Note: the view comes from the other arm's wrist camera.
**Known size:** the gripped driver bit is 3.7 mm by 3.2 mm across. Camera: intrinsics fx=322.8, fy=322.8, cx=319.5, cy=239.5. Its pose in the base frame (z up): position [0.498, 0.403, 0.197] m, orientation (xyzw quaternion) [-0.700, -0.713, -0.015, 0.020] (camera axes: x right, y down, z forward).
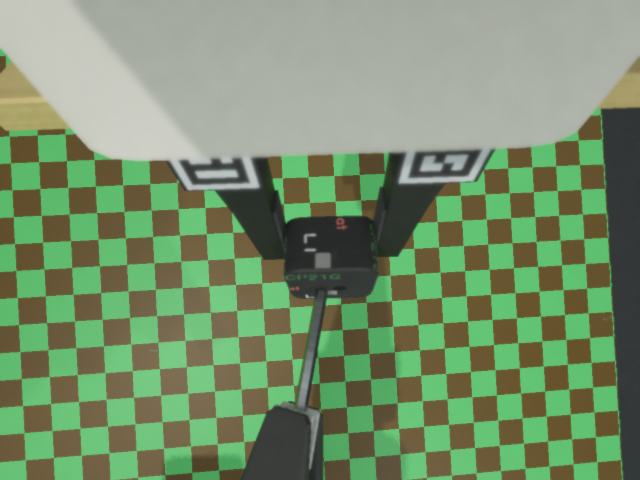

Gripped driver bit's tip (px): (322, 290)
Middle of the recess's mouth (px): (339, 288)
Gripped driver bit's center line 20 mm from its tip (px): (309, 361)
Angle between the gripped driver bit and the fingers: 0°

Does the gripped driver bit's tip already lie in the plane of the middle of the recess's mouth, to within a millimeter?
Yes
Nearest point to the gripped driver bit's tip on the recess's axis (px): (339, 290)
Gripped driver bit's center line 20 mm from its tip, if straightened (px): (322, 362)
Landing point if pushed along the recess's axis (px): (322, 288)

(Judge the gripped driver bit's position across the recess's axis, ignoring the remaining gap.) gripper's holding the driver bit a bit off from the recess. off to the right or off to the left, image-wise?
to the left

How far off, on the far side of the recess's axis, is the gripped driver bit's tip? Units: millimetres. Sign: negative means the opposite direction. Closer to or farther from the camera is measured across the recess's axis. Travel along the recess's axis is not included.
0

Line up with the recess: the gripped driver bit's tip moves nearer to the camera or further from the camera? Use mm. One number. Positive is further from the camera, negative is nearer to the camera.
0

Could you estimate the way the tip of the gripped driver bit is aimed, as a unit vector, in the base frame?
[-0.95, 0.18, -0.25]

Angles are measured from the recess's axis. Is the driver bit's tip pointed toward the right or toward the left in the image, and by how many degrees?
Toward the right, 11°

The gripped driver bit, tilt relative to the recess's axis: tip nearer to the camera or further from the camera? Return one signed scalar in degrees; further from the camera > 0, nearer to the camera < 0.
-10

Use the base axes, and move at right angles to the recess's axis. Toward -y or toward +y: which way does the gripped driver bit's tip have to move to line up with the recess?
+y

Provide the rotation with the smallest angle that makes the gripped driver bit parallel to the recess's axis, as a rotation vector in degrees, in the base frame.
[-4, -11, 9]

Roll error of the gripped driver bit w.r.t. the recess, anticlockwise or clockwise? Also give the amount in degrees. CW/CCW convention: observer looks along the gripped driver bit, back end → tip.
Can't tell exactly from this view: somewhere between 11° clockwise and 26° anticlockwise. A closer look or another angle would help.

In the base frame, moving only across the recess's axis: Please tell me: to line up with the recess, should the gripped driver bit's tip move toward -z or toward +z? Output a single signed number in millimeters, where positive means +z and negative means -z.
0

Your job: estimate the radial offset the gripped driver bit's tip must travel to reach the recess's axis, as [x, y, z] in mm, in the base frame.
[-0.1, 5.2, 0.2]
